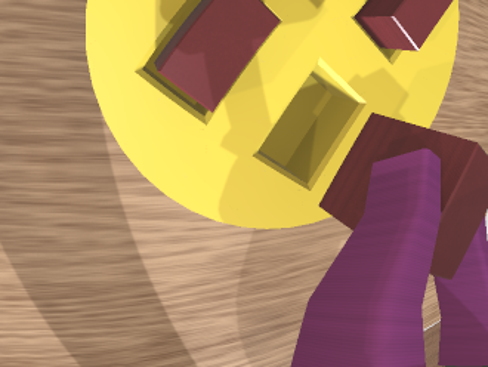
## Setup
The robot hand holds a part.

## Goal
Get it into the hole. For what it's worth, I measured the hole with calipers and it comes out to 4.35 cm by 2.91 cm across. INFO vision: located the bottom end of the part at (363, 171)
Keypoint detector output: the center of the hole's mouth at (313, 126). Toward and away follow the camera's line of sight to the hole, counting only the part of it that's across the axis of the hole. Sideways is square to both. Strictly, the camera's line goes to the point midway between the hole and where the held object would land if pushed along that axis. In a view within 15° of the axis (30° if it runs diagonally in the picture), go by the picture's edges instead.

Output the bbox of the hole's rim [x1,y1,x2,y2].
[258, 63, 362, 185]
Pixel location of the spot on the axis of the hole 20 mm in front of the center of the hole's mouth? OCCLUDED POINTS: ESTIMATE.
(338, 138)
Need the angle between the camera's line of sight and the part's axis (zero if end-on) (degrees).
43°
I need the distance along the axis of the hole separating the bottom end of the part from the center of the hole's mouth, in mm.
33.1 mm
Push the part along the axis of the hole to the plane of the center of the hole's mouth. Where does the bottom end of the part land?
(318, 146)
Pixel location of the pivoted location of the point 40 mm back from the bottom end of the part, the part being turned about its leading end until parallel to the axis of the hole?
(450, 214)
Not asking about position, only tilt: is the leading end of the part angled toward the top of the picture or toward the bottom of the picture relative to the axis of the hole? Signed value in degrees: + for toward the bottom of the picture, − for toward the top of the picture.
1
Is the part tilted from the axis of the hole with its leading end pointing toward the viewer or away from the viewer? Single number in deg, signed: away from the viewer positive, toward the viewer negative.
-1
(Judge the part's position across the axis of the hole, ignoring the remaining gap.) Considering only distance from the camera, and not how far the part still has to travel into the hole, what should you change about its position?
Move it closer to the camera
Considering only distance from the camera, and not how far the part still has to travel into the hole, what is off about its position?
It is too far from the camera
